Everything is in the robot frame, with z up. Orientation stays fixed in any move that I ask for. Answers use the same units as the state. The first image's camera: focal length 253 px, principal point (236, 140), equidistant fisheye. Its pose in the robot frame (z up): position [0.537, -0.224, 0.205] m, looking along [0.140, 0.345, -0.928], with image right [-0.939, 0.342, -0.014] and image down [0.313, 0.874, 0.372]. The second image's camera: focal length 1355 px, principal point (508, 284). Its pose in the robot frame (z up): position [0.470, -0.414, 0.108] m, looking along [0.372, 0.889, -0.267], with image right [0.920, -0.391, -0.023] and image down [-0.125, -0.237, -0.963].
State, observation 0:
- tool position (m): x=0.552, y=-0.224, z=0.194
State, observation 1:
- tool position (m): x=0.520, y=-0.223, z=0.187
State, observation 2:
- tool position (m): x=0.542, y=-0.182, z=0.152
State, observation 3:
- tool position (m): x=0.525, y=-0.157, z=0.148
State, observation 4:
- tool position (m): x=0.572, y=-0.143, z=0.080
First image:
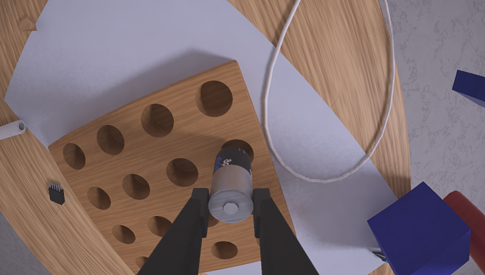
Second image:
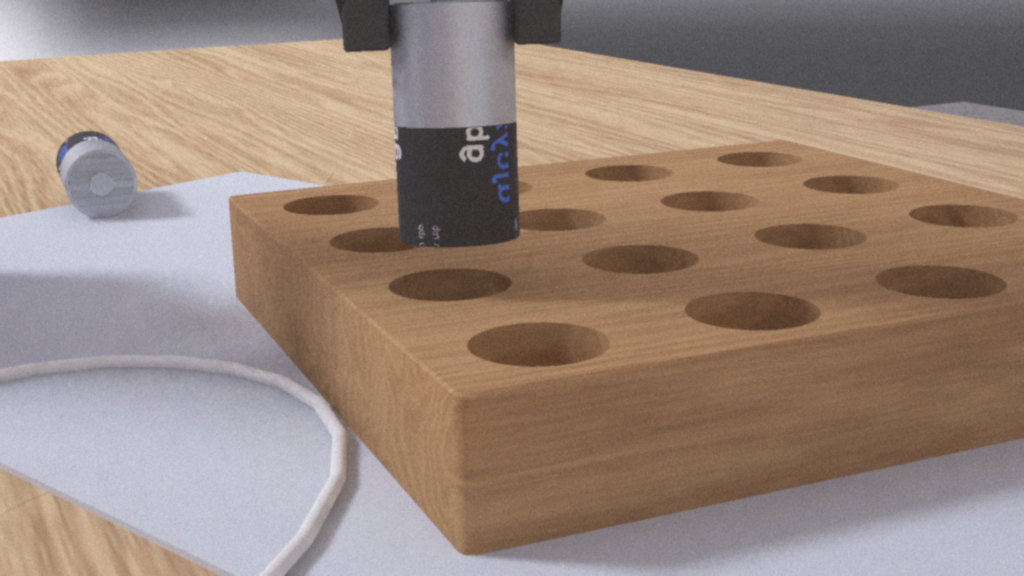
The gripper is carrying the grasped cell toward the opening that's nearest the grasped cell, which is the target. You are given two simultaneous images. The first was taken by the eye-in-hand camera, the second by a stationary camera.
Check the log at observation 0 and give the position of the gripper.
x=0.552, y=-0.224, z=0.194

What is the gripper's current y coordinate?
-0.143
